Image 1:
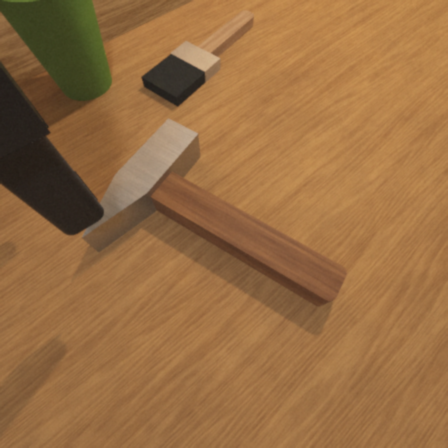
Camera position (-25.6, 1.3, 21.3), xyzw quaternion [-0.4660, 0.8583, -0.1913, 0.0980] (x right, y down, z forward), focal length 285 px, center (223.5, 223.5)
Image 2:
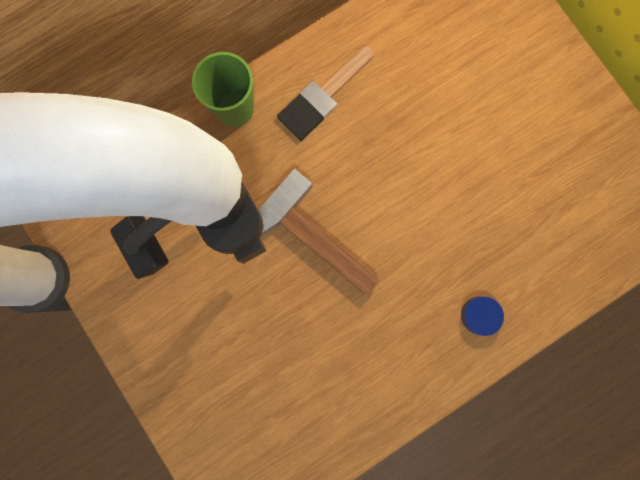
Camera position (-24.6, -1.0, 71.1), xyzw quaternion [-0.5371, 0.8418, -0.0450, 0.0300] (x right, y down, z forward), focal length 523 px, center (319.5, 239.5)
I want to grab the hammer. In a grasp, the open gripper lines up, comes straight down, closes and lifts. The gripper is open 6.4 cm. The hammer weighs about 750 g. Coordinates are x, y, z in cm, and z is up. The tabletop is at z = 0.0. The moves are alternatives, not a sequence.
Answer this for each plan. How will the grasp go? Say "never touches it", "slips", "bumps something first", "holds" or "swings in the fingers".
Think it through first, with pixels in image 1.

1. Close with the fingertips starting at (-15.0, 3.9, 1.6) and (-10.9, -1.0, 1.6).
Open fingertips: (112, 244) and (148, 175)
Their height above the table: 1.6 cm
Way in: a finger hits the hammer at (130, 159).
Answer: bumps something first

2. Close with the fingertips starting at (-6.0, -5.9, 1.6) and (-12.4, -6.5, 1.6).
Open fingertips: (171, 114) and (213, 157)
Their height above the table: 1.6 cm
Way in: clear.
The fingers overlap it by 1.5 cm from their tips.
They meet a corner or a slope.
That's too steep for friction to hold.
Answer: slips

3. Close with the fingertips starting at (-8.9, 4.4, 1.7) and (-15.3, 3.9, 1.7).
Open fingertips: (75, 187) and (114, 247)
Their height above the table: 1.7 cm
Way in: clear.
The fingers overlap it by 1.4 cm from their tips.
Width at the pads: 1.6 cm
Once gripped, the pads press on it about 15° from head-on.
Weight: about 750 g
Center of mass: (158, 181), 5.7 cm horizontally from the middle of where it's gripped
That's more twist than the pads can resist.
Answer: swings in the fingers

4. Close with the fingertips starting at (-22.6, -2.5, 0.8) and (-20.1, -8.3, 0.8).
Open fingertips: (241, 286) and (283, 219)
Their height above the table: 0.8 cm
Way in: clear.
The fingers overlap it by 1.6 cm from their tips.
Width at the pads: 2.7 cm
Once gripped, the pads press on it head-on.
Weight: about 750 g
Center of mass: (158, 181), 10.2 cm horizontally from the middle of where it's gripped
That's more twist than the pads can resist.
Answer: swings in the fingers

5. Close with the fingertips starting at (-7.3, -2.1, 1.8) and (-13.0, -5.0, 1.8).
Open fingertips: (139, 138) and (201, 169)
Their height above the table: 1.8 cm
Way in: clear.
The fingers overlap it by 1.3 cm from their tips.
Width at the pads: 3.0 cm
Once gripped, the pads press on it head-on.
Weight: about 750 g
Center of mass: (158, 181), 2.6 cm horizontally from the middle of where it's gripped
The pads can hold that.
Answer: holds
